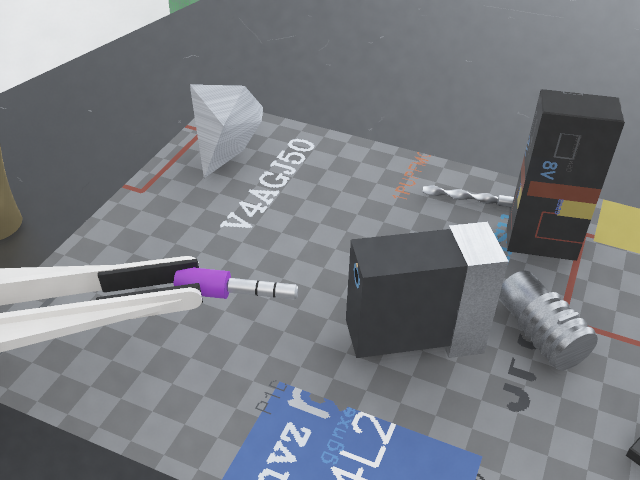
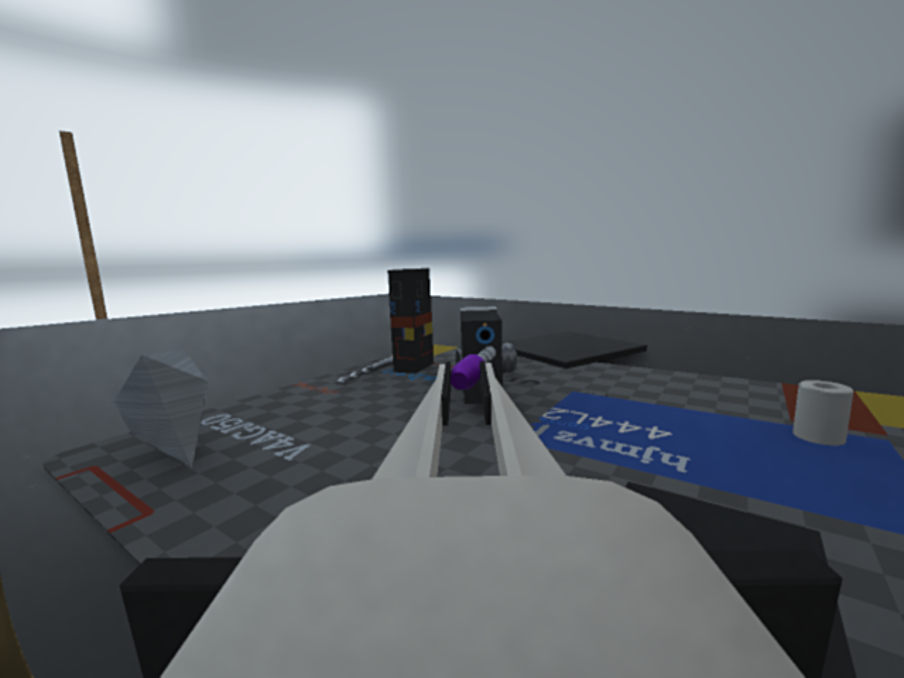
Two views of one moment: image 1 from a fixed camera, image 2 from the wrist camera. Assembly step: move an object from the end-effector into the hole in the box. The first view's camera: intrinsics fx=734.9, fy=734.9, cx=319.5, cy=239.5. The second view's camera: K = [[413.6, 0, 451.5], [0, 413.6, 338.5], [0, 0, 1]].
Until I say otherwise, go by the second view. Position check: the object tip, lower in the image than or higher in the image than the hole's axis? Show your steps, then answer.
Tip at [490, 351], hole at [485, 335]
Gap along the axis ≈ 25.2 mm
Pushed straight in, it lands at [487, 342]
Its miss has a component of 7.5 px down in the image
Scale that way ≈ 1.68 px/mm
Offset = 7.5 / 1.68 = 4.5 mm
So: lower

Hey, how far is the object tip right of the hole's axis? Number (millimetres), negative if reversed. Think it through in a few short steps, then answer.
Tip at [490, 351], hole at [485, 335]
Gap along the axis ≈ 25.2 mm
Pushed straight in, it lands at [487, 342]
Its miss has a component of 2.3 px right
Scale that way ≈ 1.71 px/mm
Offset = 2.3 / 1.71 = 1.3 mm
So: 1.3

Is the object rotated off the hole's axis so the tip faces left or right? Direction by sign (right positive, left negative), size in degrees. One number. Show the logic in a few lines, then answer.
Tip at [490, 351]
50 mm back along its center line: [460, 379]
If it were straight, that would be at [498, 378]
The difference has a component of 37.5 px left
At about 2.43 px/mm, that's 37.5 / 2.43 = 15.4 mm
Its back end leans asin(15.4 / 50) = 18° that way, so its tip points right
So: 18
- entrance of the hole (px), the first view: [356, 275]
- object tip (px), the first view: [297, 292]
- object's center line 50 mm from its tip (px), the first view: [181, 280]
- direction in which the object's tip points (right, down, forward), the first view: [0.99, 0.10, -0.10]
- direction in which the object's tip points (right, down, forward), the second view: [0.33, -0.20, 0.92]
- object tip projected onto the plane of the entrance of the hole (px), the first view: [356, 285]

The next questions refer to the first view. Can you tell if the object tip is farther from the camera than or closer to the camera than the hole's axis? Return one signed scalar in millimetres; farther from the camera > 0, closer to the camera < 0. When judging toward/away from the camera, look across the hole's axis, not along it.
2.4
